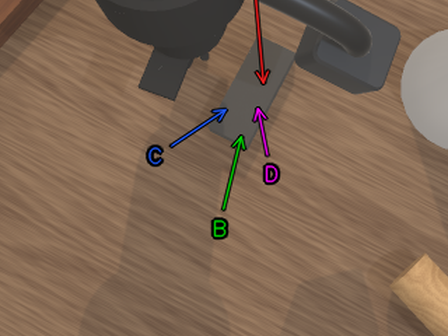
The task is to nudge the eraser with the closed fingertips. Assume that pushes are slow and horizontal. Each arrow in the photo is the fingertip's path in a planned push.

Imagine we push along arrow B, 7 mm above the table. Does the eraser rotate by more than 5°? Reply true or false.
false
